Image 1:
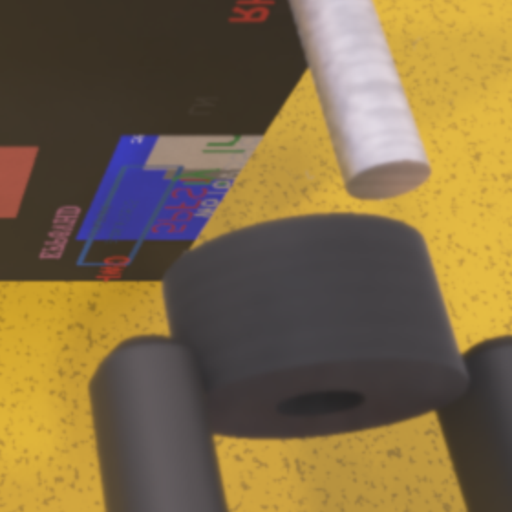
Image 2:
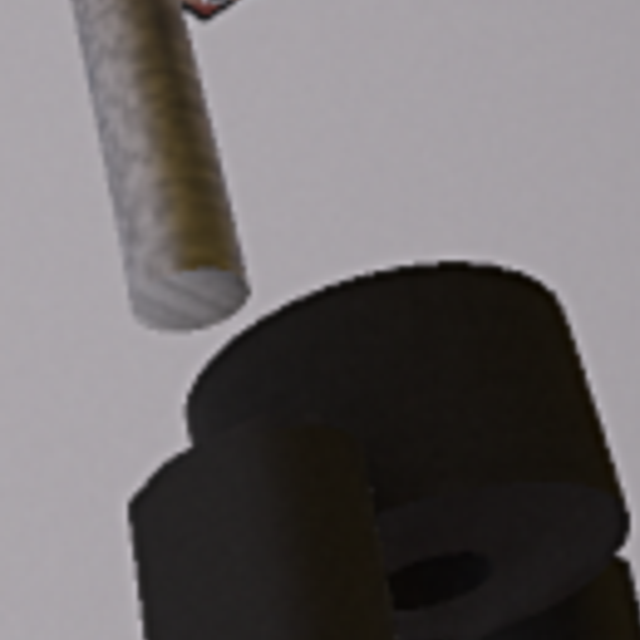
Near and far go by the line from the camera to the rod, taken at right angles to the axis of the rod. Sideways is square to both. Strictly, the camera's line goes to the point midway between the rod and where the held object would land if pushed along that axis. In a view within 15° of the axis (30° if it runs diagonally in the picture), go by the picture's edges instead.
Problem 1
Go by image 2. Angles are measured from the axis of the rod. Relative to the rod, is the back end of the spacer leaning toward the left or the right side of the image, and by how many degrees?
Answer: Toward the right side, 2 degrees

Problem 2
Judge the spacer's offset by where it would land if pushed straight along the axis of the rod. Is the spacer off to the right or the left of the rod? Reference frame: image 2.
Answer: It's off to the right.

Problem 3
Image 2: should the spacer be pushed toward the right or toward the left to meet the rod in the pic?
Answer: toward the left
